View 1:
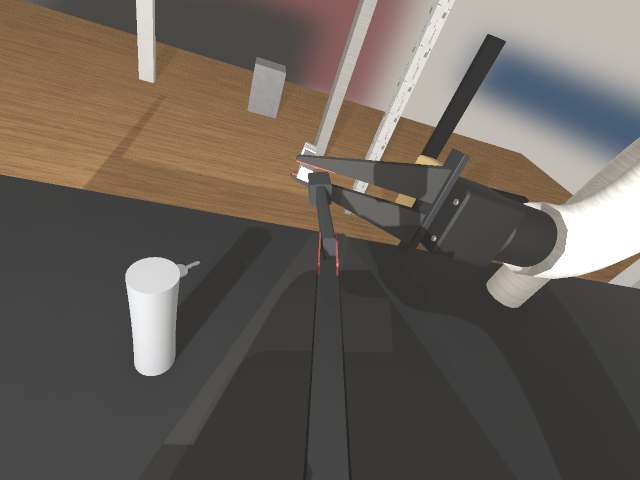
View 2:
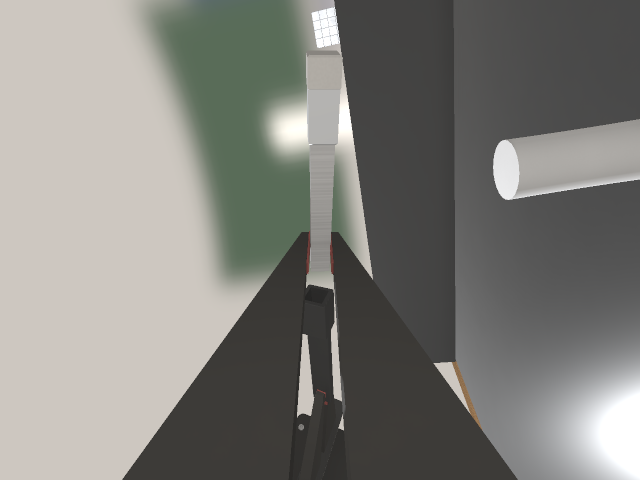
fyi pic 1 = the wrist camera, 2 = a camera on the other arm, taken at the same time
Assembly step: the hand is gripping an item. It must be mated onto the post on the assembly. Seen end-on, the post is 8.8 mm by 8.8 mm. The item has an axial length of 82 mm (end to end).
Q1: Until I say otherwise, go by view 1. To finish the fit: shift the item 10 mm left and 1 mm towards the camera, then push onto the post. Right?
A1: Not yet. Tilt the item's tail end 4.4° left and 5.0° towards the camera, pivoting on its leading end. Turn it 25.3° clockwise, as seen from its tail end. Then make that move, and guide it straight on.
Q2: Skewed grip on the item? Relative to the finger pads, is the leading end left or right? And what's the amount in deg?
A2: left, 5.0°
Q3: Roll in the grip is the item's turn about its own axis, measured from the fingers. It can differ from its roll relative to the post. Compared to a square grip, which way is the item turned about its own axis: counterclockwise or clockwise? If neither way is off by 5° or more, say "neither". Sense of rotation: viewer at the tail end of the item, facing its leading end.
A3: neither
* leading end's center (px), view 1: (318, 181)
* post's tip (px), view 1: (304, 174)
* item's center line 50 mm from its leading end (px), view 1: (324, 216)
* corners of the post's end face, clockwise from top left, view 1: (301, 166), (313, 171), (307, 182), (296, 177)
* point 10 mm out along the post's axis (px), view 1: (304, 178)
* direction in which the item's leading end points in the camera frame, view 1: [-0.06, -0.53, 0.85]
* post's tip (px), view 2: (319, 265)
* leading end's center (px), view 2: (316, 295)
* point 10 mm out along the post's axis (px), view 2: (319, 279)
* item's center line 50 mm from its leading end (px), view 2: (321, 362)
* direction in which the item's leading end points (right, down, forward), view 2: [-0.05, -0.85, -0.53]
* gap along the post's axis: 11 mm
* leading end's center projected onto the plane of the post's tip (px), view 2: (316, 279)
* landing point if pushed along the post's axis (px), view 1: (318, 177)
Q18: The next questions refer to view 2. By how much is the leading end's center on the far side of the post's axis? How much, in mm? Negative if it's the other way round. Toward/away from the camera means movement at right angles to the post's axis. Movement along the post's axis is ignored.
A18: -10
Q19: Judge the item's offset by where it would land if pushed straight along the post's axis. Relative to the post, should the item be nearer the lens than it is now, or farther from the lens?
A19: Farther
